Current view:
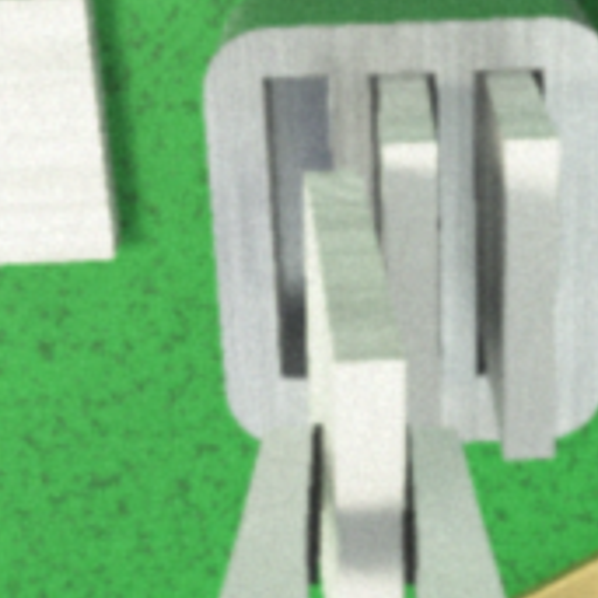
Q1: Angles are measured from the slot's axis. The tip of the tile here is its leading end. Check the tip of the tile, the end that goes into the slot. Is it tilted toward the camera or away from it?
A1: Toward the camera
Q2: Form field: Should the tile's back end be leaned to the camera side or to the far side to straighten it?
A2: The back end should be leaned 4° to the camera side.
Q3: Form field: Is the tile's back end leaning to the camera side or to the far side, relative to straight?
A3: The back end leans 4° to the far side.
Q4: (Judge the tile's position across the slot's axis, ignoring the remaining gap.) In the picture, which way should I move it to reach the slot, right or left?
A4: left
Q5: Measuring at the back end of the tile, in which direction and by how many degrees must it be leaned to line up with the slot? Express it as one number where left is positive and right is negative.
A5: +6°
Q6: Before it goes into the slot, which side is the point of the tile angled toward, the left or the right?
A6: It's angled toward the left.
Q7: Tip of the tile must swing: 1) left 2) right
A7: 2
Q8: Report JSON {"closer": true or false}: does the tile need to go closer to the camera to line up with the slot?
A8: {"closer": true}
